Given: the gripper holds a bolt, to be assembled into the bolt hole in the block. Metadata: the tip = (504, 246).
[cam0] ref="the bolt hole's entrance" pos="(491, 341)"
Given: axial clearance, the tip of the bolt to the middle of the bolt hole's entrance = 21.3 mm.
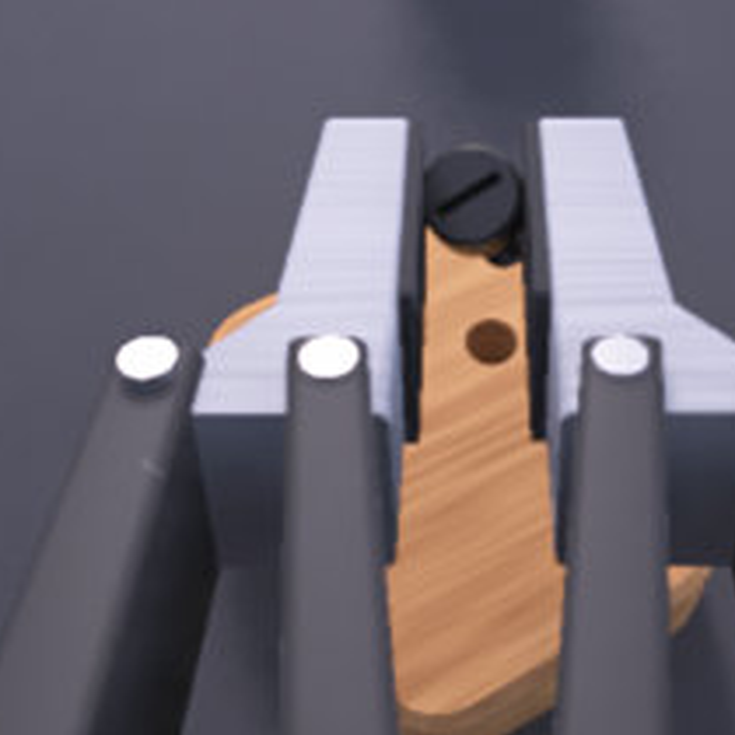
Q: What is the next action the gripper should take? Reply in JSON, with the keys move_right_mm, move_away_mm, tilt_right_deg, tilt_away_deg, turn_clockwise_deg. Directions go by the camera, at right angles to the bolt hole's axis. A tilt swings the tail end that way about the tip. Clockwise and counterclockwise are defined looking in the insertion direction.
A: {"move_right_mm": -0.7, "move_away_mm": -1.4, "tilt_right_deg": 10, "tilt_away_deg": 21, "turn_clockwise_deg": 0}
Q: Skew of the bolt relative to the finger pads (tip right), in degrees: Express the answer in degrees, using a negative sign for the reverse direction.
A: 10.1
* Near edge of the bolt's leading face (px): (504, 269)
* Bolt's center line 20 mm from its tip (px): (475, 203)
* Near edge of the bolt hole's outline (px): (489, 365)
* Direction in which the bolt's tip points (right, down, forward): [0.17, 0.27, 0.95]
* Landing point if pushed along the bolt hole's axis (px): (497, 333)
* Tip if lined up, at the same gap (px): (497, 255)
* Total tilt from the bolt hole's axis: 23.1°
